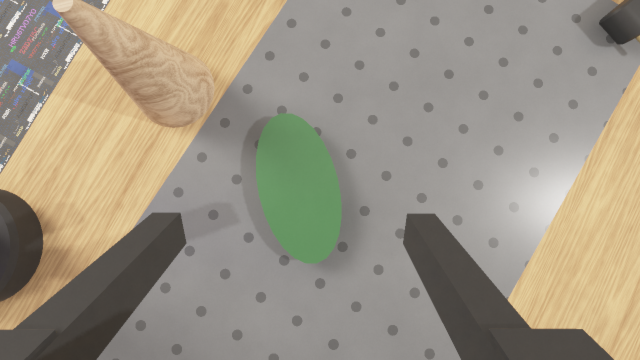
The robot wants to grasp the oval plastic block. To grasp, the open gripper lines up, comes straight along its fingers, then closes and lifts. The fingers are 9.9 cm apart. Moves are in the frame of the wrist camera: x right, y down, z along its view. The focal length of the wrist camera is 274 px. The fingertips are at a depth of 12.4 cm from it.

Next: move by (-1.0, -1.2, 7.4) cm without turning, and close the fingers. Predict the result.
The fingers miss it, and close on air.
